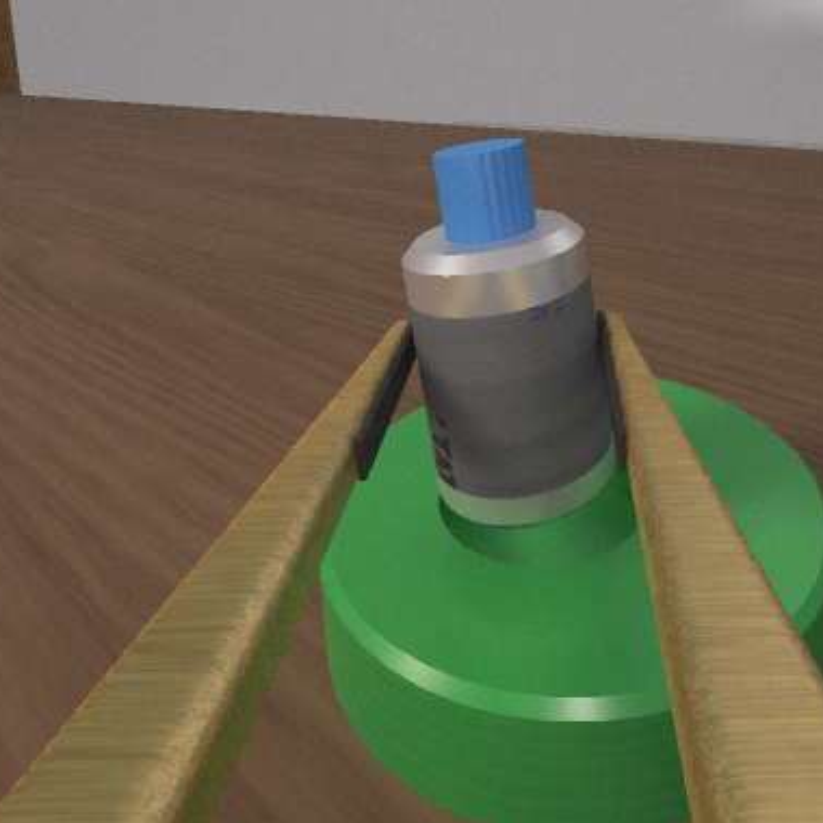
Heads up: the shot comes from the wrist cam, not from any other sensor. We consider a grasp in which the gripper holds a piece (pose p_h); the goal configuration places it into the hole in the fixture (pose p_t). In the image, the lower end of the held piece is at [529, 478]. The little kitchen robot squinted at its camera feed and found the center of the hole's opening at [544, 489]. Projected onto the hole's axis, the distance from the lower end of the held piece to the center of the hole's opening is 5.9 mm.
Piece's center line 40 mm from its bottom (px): [488, 215]
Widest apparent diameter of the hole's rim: 212 px
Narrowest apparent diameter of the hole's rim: 134 px
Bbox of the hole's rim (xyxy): [438, 431, 650, 566]
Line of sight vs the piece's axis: 58 degrees
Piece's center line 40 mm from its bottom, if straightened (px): [517, 213]
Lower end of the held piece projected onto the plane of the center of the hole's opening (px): [530, 514]
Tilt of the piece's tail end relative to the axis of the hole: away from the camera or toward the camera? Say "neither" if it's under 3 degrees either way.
neither
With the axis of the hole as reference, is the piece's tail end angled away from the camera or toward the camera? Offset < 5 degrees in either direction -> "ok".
ok
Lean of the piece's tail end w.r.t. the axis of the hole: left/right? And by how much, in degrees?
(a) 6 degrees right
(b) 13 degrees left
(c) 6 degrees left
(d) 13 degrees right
c
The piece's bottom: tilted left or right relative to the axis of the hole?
Right
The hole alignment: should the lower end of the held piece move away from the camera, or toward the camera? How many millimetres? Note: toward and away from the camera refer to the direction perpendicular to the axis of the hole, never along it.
Away, 5.9 mm
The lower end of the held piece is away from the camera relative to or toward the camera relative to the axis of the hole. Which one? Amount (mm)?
Toward, 5.9 mm
